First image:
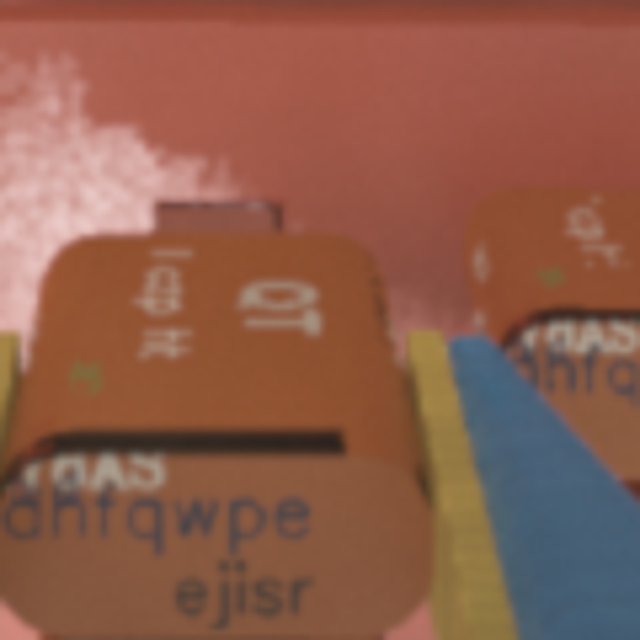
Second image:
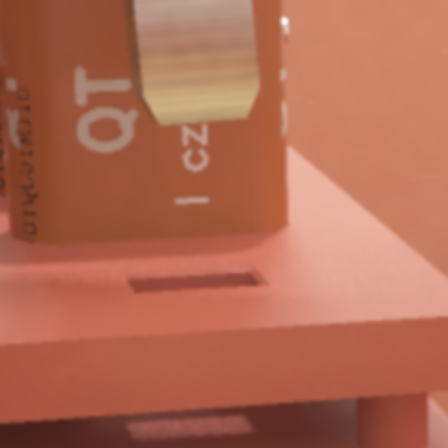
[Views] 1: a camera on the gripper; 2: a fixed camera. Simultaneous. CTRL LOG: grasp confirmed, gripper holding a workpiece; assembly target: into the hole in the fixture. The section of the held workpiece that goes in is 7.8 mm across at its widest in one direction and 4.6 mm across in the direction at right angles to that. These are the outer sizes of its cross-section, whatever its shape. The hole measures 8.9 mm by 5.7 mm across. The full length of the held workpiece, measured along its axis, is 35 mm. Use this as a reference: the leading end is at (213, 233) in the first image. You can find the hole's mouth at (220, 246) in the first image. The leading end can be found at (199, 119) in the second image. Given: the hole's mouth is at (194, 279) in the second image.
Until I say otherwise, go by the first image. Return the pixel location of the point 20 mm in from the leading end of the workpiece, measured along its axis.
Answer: (213, 386)
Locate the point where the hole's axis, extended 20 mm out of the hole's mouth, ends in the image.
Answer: (205, 359)
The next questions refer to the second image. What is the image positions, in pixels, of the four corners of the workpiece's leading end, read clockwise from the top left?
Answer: (152, 120), (237, 113), (246, 117), (160, 125)
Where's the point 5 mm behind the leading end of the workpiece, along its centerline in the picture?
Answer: (191, 44)
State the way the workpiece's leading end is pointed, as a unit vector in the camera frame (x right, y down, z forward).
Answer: [0.05, 0.97, 0.25]
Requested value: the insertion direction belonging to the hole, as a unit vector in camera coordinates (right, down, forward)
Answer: [-0.02, 0.95, 0.31]
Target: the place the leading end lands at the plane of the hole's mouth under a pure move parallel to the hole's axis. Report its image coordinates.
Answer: (205, 294)
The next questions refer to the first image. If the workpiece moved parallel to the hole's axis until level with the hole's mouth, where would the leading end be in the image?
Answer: (221, 176)
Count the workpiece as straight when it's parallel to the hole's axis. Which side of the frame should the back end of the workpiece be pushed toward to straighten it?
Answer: Left
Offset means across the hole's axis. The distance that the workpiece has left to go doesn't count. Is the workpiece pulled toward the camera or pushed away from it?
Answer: pulled
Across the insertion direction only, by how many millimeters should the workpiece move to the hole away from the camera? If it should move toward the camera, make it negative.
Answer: +4.8 mm
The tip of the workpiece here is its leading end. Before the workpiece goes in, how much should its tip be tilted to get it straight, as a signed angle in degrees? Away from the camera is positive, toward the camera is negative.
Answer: +4°
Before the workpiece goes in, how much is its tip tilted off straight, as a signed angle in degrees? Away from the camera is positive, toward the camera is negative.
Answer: -4°
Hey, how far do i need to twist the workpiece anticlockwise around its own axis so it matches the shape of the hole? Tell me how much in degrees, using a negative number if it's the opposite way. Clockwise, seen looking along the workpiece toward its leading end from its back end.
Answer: 0
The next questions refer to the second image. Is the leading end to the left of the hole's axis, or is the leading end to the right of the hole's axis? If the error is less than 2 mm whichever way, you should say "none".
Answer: none
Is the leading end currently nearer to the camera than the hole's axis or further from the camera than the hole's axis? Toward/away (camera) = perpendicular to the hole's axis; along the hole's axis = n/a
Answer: nearer
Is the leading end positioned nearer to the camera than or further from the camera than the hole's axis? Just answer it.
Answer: nearer
